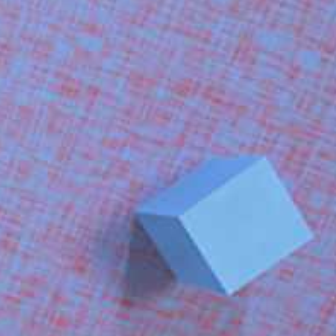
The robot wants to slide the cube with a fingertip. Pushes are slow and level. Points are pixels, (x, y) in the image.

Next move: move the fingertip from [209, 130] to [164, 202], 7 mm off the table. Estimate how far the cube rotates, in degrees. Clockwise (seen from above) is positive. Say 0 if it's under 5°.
-28
